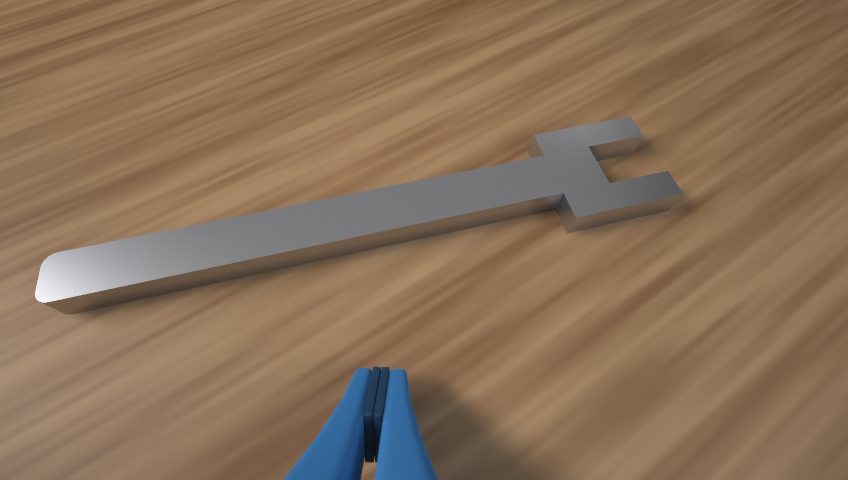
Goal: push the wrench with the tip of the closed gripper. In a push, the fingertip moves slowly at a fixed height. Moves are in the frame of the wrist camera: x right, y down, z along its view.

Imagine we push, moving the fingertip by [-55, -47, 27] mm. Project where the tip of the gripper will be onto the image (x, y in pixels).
[218, 210]

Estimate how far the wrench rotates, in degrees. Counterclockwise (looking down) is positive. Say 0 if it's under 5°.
-14
